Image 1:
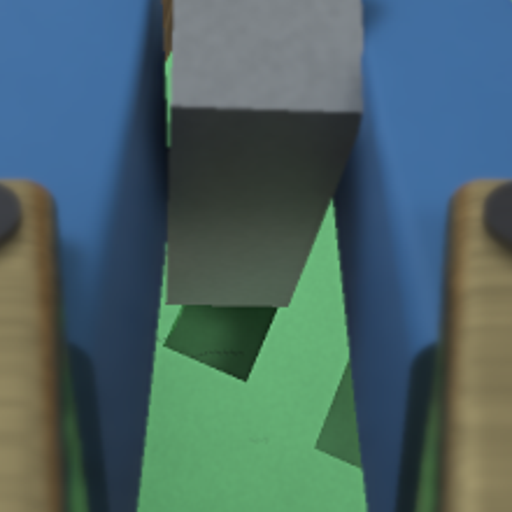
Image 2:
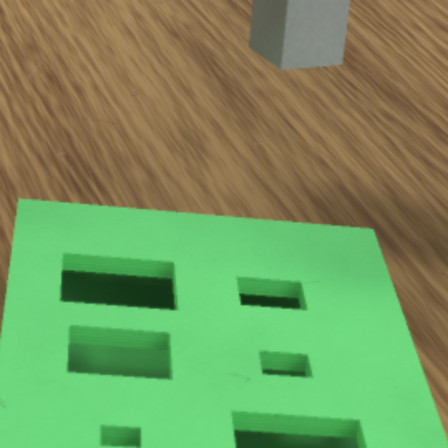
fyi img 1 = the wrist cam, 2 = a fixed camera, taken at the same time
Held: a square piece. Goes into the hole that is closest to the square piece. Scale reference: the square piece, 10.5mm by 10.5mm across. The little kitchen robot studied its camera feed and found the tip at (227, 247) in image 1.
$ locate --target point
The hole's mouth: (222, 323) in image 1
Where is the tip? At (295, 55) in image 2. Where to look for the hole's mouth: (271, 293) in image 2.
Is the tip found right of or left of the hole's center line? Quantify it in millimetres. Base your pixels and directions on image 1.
left, 0.1 mm
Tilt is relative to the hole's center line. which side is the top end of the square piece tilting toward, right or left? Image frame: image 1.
right
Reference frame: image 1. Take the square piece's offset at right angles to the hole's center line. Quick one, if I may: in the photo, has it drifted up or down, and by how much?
Down, 3.0 mm
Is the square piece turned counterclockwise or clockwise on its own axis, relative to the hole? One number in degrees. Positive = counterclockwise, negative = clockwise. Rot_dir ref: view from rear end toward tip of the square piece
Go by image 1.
23.2
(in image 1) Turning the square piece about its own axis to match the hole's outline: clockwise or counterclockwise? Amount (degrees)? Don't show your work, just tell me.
clockwise, 23.2°
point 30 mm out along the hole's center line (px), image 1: (227, 244)
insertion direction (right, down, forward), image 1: [-0.04, 0.41, 0.91]
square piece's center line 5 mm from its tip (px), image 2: (298, 23)
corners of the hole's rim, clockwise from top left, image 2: (236, 276), (301, 281), (307, 310), (240, 305)
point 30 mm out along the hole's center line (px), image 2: (296, 115)
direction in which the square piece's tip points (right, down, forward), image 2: [-0.09, 0.83, 0.55]
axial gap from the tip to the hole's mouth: 38.3 mm
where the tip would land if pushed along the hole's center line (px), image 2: (263, 285)
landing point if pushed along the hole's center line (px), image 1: (221, 347)
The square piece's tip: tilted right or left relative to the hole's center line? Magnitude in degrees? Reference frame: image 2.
right, 1.7°
